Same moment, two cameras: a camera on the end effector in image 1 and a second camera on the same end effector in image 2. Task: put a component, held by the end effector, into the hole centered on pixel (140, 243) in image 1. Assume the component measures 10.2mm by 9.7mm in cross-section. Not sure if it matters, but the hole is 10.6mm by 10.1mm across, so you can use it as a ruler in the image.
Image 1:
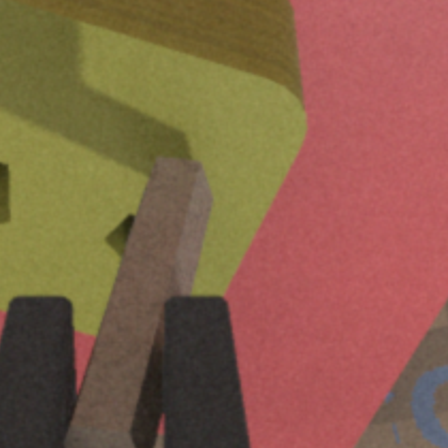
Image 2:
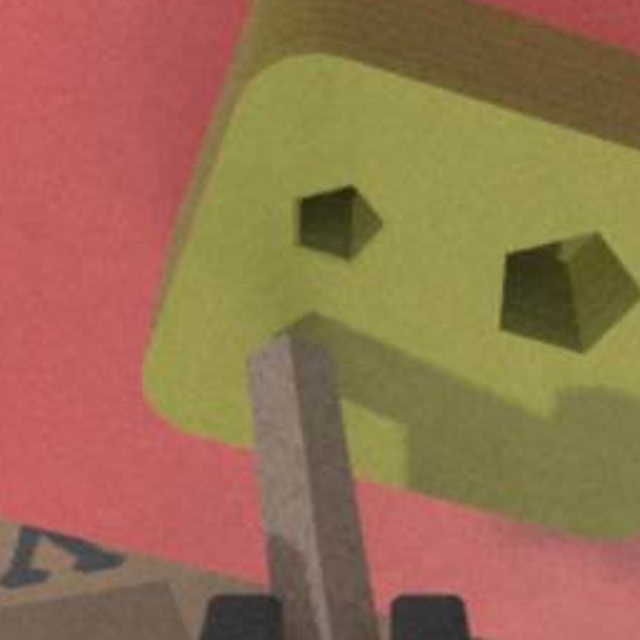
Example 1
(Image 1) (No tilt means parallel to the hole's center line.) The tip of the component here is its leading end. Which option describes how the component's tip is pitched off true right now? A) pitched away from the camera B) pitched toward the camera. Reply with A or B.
A
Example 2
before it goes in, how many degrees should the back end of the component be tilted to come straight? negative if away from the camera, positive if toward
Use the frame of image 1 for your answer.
-8°
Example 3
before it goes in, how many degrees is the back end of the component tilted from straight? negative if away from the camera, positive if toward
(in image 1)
+8°
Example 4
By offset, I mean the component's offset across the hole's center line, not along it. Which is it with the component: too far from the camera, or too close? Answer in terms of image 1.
Too close to the camera, 16.2 mm.
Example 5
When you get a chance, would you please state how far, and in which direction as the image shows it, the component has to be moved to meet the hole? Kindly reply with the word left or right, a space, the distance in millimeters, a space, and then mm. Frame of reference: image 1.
left 5.4 mm
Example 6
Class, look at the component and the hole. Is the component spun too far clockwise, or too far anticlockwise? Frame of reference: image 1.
anticlockwise
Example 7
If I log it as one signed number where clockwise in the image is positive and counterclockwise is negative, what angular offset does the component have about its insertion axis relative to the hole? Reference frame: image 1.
-20°
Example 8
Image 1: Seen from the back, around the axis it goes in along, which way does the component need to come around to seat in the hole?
Clockwise
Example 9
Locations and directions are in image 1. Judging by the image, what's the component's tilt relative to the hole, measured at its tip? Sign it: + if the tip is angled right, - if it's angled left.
9°
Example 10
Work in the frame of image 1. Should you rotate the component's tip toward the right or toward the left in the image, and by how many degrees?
Toward the left, 9°
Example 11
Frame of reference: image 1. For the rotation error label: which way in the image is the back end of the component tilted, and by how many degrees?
Left, 9°
